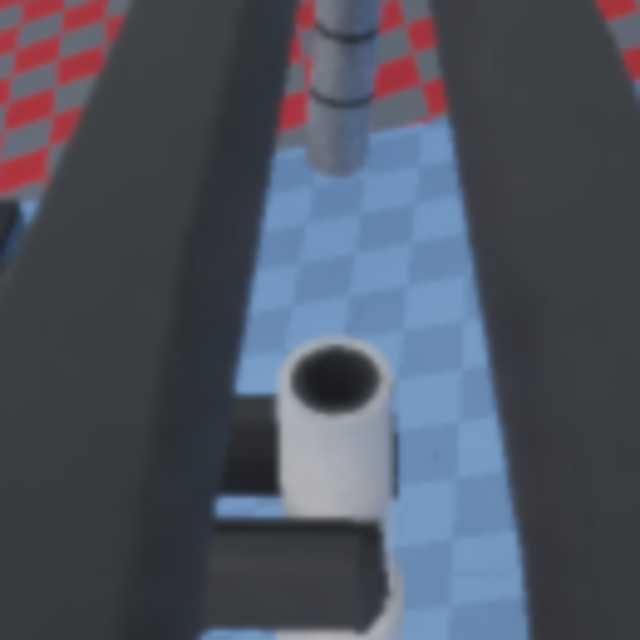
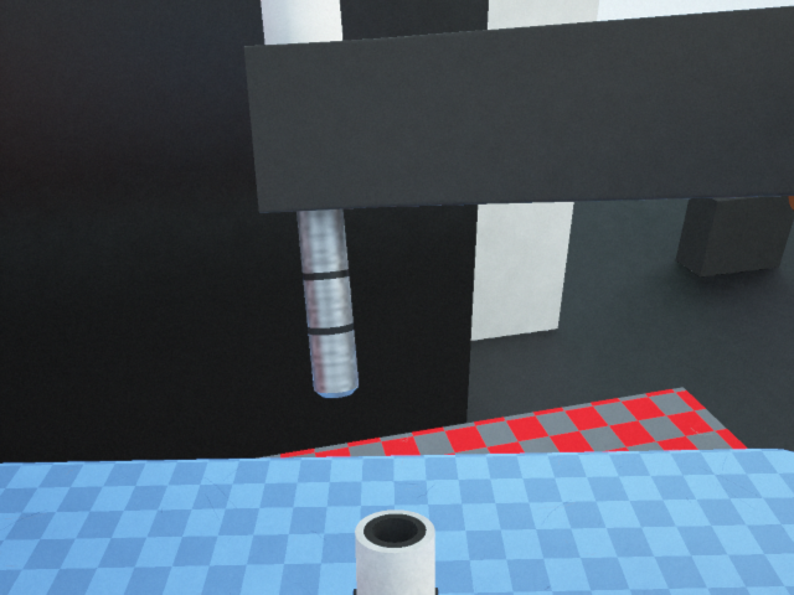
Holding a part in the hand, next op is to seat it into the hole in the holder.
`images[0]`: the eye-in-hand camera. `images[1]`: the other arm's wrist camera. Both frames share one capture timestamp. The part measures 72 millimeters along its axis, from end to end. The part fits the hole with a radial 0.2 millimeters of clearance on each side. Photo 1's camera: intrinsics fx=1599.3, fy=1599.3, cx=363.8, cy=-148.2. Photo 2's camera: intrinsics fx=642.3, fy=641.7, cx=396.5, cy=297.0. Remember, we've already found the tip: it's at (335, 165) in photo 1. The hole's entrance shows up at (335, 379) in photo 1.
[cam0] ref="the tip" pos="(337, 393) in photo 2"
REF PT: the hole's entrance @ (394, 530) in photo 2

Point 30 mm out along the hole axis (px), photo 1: (332, 151)
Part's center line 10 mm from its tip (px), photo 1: (342, 82)
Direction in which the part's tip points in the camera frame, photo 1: [-0.08, 0.90, 0.43]
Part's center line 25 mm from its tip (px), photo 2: (320, 216)
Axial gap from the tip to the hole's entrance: 22 mm
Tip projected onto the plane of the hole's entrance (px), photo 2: (341, 533)
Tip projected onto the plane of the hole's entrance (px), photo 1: (337, 322)
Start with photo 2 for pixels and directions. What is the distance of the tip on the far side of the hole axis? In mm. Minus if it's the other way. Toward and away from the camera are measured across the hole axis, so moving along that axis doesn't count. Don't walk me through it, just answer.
0
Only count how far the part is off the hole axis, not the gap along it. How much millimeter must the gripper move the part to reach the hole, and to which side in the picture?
8 mm to the right
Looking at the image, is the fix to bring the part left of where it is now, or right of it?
The fix is to bring it right.
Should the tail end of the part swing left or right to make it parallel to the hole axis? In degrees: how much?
4° right
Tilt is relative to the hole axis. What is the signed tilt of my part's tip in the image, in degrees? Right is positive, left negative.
4°
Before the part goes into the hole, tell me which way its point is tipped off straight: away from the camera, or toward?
Toward
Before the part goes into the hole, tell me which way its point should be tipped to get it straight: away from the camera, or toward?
Away
